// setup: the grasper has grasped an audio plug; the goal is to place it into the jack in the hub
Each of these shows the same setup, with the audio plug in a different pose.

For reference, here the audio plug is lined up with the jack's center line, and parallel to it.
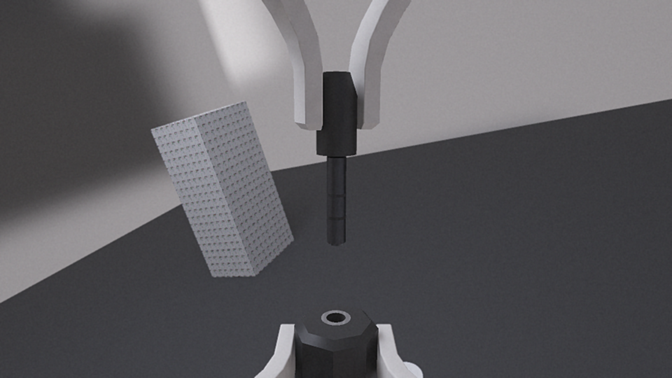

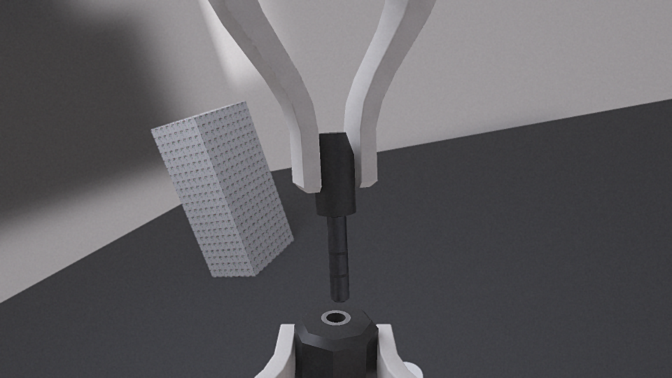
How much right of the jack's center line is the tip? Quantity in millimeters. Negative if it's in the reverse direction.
+1.4

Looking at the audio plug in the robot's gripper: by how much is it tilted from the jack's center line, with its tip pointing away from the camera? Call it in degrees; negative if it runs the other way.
-1.5

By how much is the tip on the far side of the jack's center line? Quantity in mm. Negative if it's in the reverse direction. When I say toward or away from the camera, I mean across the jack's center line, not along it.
-4.0
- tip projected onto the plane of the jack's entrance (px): [340, 323]

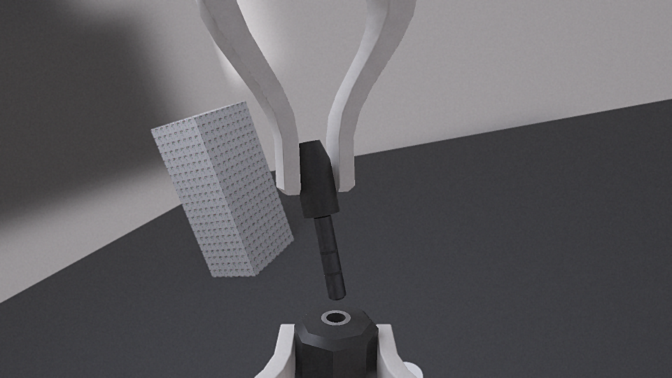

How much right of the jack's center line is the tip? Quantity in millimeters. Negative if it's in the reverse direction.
+0.7

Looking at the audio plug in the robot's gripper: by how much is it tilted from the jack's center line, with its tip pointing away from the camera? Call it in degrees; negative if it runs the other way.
-8.1

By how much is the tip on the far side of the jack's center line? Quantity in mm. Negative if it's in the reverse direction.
+2.3
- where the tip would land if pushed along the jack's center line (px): [337, 314]

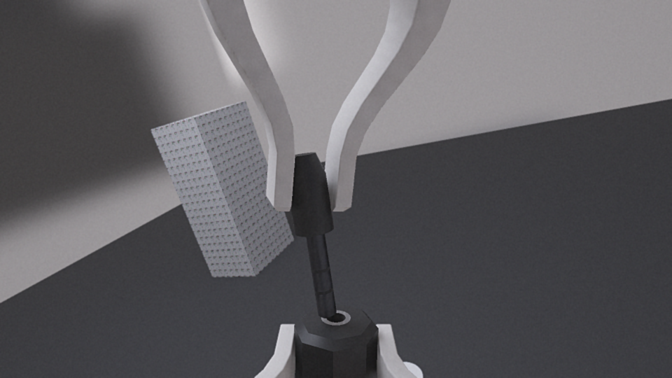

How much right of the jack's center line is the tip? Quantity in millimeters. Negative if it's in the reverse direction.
-2.8

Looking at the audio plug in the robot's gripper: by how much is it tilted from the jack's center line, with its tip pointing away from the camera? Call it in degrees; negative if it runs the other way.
-1.5

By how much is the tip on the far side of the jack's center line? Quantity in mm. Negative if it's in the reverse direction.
-2.5
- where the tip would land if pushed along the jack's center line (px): [327, 321]

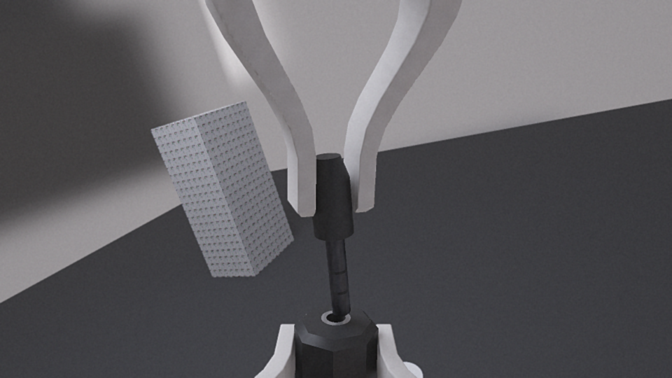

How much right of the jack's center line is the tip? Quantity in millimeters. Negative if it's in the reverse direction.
+2.0

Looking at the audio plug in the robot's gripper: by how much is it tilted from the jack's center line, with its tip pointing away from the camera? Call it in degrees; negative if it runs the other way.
+6.0

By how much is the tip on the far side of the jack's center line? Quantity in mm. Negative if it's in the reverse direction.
-1.2
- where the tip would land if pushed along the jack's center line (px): [341, 319]

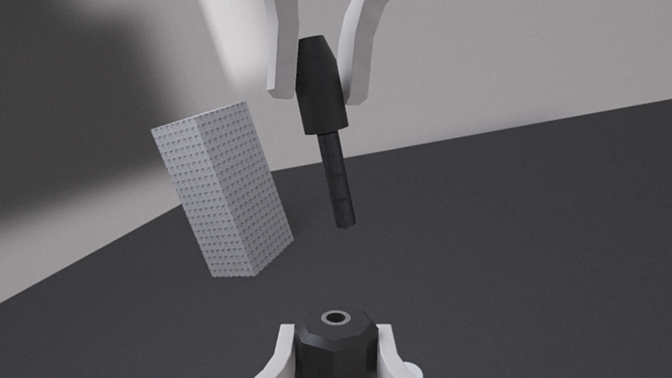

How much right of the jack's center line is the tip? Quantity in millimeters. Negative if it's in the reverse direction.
+3.2

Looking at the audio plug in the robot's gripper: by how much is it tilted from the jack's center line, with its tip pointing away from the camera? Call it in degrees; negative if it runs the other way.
+4.2

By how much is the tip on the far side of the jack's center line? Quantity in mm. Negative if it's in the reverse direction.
-9.7
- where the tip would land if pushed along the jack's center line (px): [345, 333]
